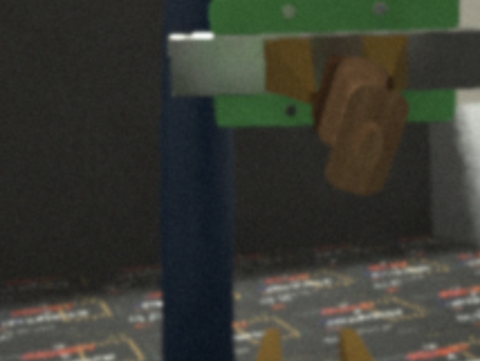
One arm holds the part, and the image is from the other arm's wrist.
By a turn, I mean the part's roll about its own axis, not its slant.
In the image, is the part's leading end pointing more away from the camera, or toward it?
Toward

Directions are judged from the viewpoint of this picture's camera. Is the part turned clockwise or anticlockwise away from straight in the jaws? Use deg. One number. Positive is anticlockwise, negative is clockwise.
-17
